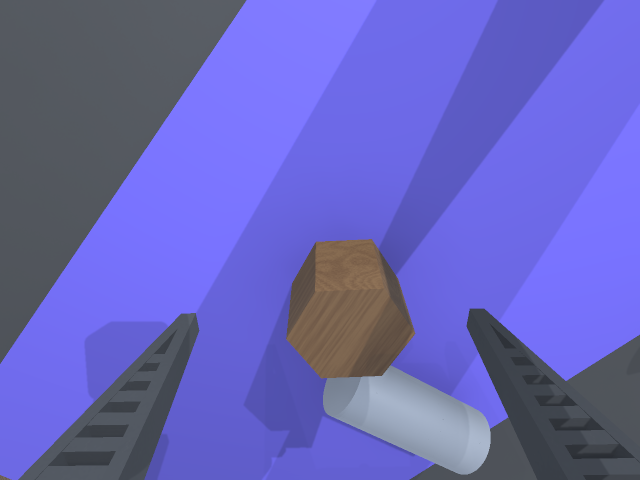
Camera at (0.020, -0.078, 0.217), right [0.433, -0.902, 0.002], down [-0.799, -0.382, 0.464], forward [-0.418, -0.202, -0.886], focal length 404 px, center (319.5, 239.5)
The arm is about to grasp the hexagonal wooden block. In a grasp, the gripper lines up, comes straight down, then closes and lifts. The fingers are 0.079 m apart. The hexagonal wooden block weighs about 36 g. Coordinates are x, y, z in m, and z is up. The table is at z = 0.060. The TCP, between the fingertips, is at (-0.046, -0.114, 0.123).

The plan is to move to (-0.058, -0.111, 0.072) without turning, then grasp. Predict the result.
A finger catches its edge, and pushes it aside.
